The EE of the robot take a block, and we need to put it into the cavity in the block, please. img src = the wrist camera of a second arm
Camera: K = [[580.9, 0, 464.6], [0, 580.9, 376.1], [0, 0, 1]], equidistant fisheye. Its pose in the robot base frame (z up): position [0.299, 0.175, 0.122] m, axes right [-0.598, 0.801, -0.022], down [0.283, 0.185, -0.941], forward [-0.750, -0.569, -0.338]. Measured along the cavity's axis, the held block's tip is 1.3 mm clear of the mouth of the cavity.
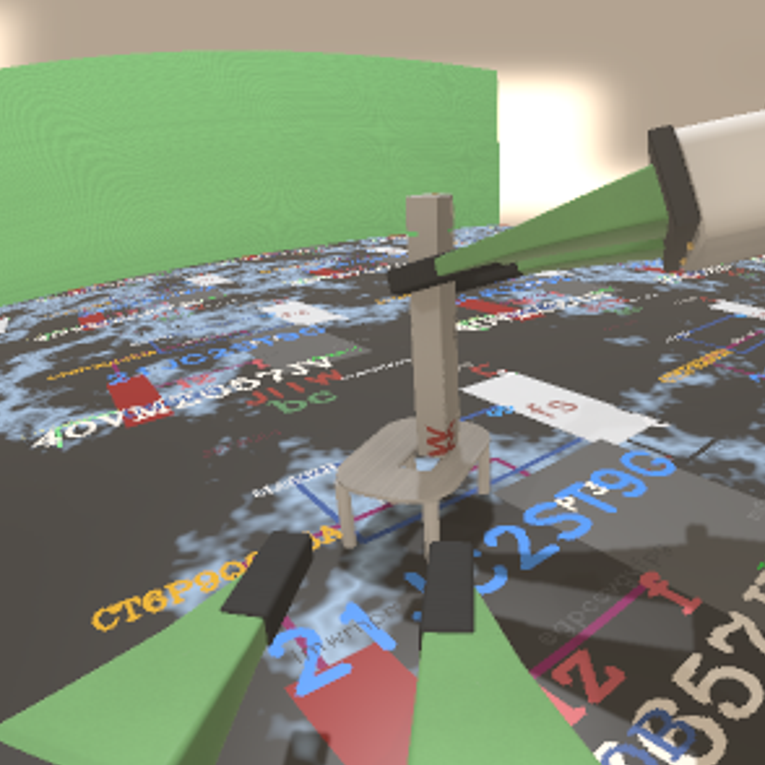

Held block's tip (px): (439, 448)
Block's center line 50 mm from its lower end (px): (433, 310)
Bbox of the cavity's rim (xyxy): [398, 445, 446, 470]
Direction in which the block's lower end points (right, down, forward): [0.02, 0.94, 0.34]
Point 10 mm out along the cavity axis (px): (421, 431)
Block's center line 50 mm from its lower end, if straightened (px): (433, 310)
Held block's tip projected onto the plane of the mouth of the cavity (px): (439, 452)
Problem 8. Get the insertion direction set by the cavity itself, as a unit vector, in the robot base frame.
[0.00, 0.00, -1.00]
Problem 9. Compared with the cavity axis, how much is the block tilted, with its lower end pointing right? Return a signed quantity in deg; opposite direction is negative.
0
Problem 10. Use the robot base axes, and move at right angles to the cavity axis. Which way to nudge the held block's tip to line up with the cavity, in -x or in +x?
+x
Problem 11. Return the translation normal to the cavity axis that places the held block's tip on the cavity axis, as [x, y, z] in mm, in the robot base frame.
[6.8, -2.0, 0.0]
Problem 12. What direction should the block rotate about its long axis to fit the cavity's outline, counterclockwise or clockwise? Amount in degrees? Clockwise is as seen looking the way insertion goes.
Unclear from this view: probably between 19° clockwise and 10° counterclockwise. I'd look again from closer, or from another side.
